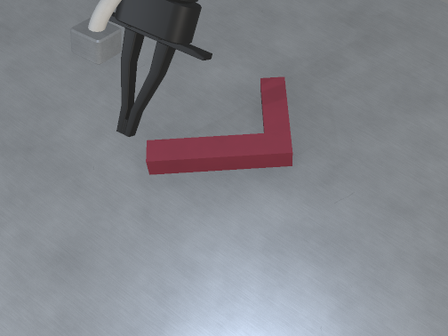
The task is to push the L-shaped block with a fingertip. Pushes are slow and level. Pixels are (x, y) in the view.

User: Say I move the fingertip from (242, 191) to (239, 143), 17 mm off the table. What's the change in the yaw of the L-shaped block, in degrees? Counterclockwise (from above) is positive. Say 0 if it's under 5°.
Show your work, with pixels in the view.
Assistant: In the view, it goes mostly up.
The center of mass is at (238, 138).
The push's line passes through the center of mass.
Pushing up, through the center of mass, slides it with almost no turn.
Answer: 0
